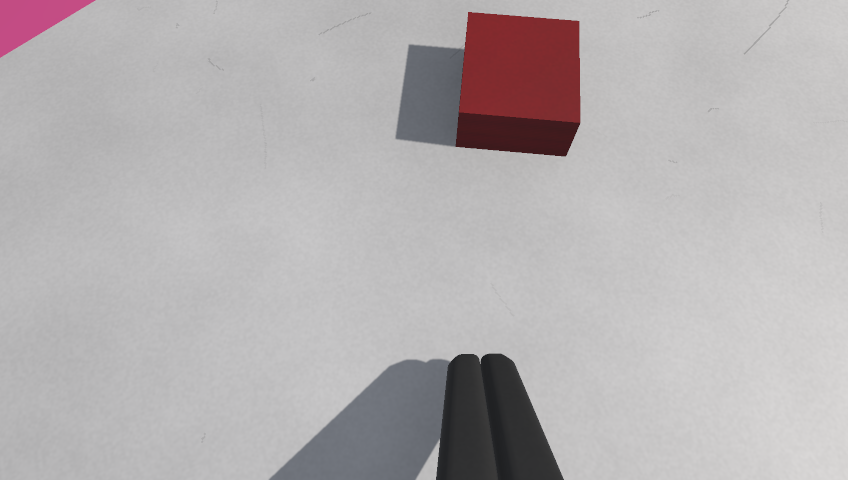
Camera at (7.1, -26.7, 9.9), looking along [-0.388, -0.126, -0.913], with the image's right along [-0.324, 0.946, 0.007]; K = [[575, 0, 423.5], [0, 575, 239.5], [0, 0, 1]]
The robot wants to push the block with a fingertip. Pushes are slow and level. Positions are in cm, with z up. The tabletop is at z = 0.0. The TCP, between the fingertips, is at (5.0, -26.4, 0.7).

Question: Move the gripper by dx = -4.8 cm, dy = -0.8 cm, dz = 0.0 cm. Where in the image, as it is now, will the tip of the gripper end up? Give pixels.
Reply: (511, 120)

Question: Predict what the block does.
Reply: It slides along with almost no turn.
